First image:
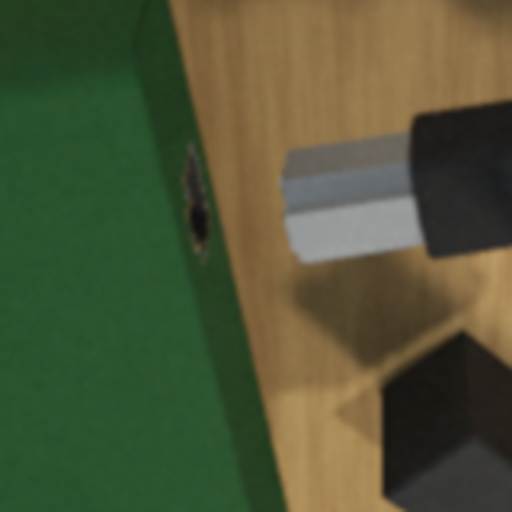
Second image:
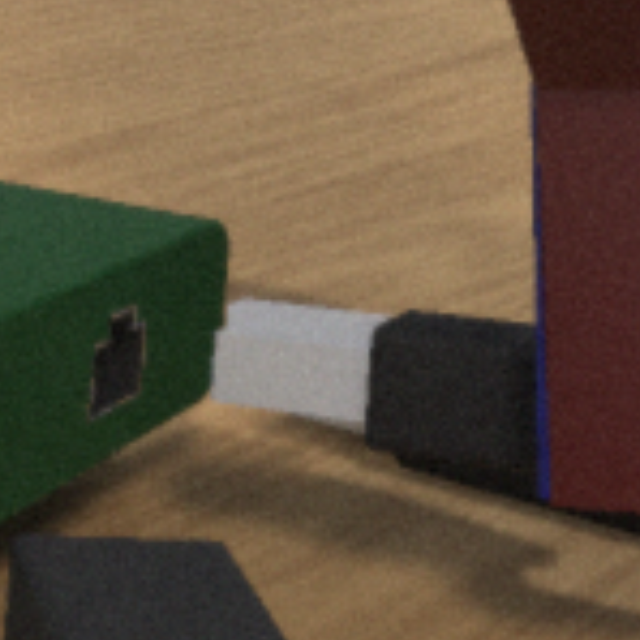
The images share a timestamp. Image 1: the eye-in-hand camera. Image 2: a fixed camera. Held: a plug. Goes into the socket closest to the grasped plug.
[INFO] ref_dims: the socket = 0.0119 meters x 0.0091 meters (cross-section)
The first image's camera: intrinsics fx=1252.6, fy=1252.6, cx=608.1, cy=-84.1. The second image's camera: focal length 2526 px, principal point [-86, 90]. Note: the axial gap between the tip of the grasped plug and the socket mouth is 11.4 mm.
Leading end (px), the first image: [293, 206]
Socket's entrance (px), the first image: [197, 201]
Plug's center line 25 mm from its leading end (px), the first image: [502, 173]
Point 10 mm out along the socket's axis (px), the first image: [282, 189]
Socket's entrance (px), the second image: [117, 369]
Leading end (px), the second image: [230, 358]
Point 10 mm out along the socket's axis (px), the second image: [212, 390]
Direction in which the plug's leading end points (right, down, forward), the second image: [-0.91, -0.08, 0.40]
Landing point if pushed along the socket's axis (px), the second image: [121, 335]
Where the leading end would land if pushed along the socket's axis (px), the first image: [194, 219]
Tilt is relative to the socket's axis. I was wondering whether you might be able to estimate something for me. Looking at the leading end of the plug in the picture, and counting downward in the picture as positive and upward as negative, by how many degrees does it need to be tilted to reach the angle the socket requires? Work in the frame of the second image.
-4°
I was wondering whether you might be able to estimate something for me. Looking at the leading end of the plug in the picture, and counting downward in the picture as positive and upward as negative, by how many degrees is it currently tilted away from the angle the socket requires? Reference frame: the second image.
+4°
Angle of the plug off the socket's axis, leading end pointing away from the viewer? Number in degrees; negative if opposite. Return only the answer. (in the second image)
-3
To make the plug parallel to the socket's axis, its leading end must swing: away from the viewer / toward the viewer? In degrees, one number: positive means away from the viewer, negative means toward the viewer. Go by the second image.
3
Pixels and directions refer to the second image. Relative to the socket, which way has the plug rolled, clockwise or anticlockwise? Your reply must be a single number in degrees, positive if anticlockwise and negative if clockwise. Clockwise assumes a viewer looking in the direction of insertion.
-5
